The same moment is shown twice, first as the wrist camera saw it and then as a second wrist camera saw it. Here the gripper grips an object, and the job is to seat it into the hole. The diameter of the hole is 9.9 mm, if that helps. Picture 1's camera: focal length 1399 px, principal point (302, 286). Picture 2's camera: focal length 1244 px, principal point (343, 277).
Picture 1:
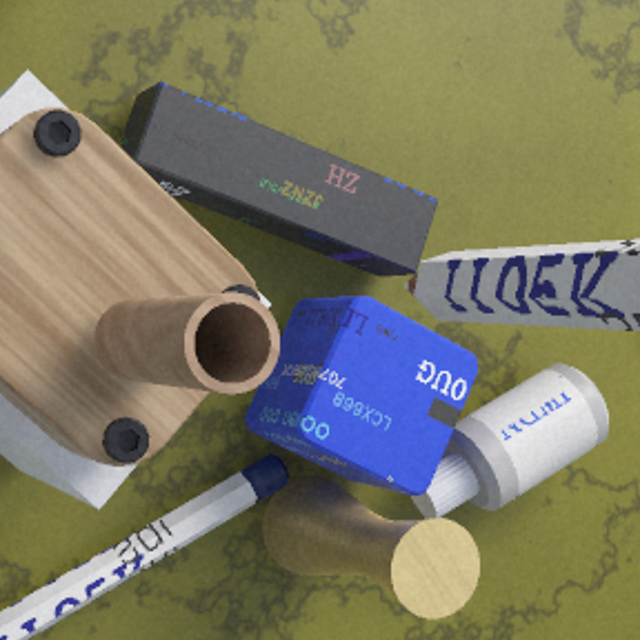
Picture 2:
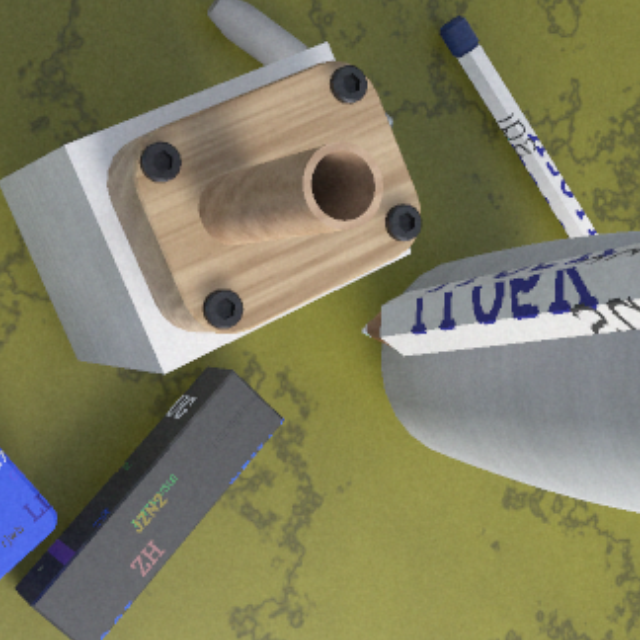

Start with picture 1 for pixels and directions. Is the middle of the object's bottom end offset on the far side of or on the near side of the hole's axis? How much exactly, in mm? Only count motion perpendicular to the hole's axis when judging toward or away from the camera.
far side, 19.1 mm
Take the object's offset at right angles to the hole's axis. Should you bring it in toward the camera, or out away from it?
In toward the camera
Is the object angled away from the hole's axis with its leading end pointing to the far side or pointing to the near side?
far side
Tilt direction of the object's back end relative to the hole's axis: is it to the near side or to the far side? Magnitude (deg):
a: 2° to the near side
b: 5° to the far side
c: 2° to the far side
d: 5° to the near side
d
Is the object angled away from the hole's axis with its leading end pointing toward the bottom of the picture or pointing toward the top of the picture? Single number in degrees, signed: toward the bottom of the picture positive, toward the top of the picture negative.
-1
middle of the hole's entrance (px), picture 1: (232, 343)
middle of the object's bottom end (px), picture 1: (407, 286)
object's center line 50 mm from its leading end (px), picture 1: (622, 284)
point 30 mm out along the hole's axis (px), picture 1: (331, 346)
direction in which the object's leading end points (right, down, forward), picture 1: [-0.30, 0.00, 0.95]
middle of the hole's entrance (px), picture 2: (343, 185)
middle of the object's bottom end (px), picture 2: (365, 330)
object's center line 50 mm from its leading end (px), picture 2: (599, 292)
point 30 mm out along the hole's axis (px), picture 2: (451, 162)
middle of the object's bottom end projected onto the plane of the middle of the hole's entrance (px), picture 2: (334, 329)
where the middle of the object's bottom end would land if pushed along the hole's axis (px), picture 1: (374, 288)
